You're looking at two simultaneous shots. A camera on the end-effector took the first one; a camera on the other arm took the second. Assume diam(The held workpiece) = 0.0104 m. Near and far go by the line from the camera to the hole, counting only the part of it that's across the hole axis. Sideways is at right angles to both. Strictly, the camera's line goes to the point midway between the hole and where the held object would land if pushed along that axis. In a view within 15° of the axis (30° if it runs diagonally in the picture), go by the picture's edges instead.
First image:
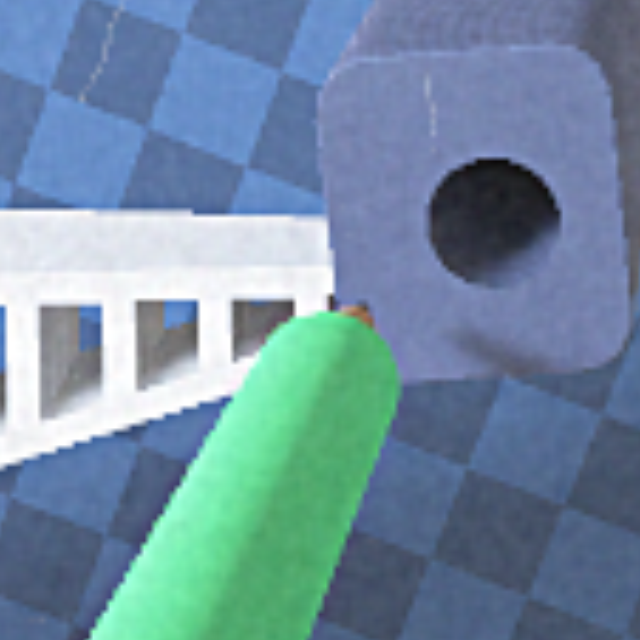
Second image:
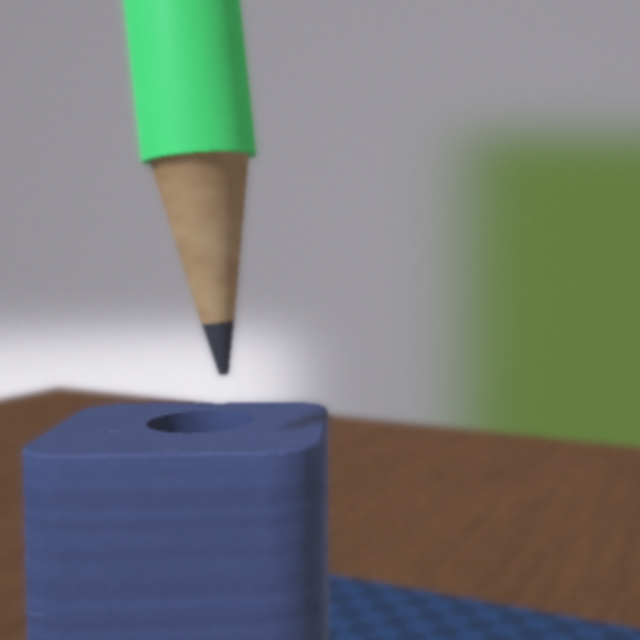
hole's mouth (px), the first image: [493, 223]
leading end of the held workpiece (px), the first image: [362, 309]
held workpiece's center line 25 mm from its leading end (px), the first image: [316, 405]
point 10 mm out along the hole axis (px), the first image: [479, 267]
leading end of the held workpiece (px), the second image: [224, 375]
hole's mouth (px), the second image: [200, 421]
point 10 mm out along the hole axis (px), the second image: [199, 325]
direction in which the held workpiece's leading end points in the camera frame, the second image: [0.10, 0.99, 0.03]
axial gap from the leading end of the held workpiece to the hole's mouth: 6.4 mm
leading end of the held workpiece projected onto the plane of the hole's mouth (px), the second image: [224, 443]
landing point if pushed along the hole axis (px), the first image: [375, 279]
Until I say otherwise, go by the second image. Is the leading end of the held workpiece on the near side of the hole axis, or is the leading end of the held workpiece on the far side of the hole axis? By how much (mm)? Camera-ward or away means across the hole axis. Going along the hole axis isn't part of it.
10.6 mm to the near side
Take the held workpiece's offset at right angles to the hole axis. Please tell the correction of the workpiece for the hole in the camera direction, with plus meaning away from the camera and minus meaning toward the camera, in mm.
+10.6 mm
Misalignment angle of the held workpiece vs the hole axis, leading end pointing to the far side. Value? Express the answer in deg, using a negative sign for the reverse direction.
-3
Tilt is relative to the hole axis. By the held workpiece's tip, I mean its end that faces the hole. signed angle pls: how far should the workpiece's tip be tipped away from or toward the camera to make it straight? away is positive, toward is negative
+3°
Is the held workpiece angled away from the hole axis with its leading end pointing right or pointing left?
right
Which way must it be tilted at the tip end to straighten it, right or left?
left
